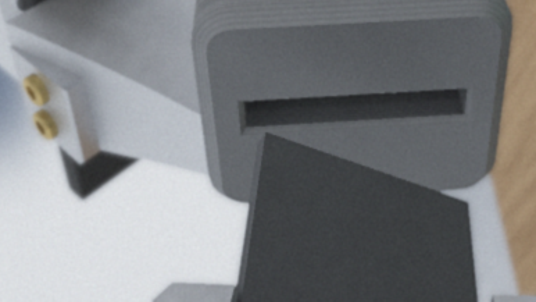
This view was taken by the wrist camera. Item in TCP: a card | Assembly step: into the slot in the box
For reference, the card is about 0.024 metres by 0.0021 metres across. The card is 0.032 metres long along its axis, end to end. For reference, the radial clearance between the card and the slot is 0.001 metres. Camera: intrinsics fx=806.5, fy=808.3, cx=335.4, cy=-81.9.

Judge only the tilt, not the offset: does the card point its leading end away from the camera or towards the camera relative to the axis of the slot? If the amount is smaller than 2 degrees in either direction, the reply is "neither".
towards

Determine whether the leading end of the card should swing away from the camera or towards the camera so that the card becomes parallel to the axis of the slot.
away

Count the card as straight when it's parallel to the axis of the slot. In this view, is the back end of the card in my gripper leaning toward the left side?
Yes

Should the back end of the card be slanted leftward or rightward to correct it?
It should be slanted rightward.

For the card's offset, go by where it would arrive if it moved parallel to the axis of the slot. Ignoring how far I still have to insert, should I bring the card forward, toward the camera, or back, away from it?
I should bring it back.

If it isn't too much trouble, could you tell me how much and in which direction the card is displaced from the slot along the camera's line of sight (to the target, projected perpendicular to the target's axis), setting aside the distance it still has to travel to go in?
0.8 mm toward the camera

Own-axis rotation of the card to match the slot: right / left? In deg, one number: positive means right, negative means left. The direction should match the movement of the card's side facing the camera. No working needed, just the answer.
-27

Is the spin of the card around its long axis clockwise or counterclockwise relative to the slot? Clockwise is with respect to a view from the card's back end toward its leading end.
clockwise

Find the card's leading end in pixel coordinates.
(365,171)

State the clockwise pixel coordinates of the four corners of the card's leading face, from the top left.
(265,130), (468,200), (458,210), (257,141)

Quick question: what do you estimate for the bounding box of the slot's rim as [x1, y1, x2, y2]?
[243, 91, 468, 131]

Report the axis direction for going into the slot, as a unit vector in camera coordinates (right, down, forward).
[-0.07, -0.51, 0.86]

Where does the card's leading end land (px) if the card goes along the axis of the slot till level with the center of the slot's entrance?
(357,106)
